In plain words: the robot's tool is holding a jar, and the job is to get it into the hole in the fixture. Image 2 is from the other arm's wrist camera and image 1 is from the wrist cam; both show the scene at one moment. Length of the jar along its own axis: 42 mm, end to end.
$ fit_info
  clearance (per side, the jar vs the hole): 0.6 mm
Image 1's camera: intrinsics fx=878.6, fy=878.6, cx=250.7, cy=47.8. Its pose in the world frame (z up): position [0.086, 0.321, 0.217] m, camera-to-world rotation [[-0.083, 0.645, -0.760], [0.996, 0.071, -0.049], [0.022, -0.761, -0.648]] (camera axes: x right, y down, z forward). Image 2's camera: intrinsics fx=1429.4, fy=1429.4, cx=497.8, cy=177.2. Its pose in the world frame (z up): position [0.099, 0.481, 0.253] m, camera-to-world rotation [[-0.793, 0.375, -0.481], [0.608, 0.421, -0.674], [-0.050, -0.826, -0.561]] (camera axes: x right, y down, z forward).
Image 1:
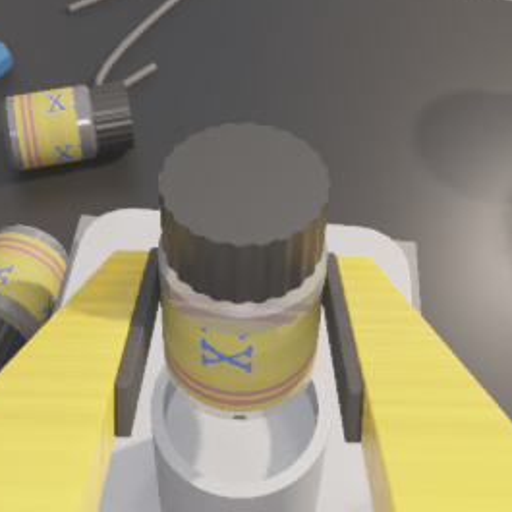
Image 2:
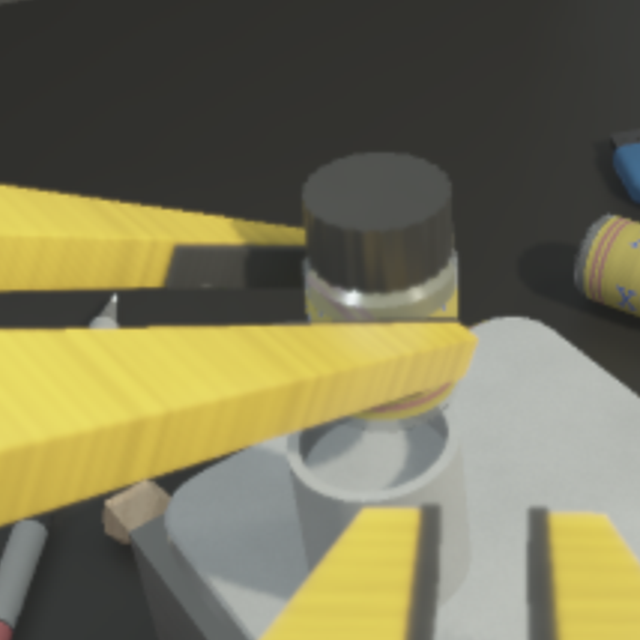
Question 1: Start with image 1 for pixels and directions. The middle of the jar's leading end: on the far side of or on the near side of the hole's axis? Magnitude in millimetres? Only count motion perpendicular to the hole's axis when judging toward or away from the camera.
Far side, 4.3 mm

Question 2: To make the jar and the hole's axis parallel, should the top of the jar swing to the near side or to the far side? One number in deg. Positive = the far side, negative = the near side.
-4

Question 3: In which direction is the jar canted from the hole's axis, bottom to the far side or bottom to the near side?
Near side
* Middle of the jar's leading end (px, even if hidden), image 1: (239, 357)
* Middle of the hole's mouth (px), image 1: (240, 404)
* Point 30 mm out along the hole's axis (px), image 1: (243, 302)
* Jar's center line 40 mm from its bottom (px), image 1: (244, 188)
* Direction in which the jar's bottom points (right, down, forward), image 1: [-0.02, 0.80, 0.60]
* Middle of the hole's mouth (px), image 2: (373, 436)
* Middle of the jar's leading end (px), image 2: (387, 391)
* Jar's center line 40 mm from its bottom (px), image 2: (377, 199)
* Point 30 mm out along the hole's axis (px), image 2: (355, 304)
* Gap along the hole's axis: 7.6 mm
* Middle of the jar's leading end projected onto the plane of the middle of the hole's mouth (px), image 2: (391, 423)
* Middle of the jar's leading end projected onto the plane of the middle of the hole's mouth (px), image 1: (239, 380)
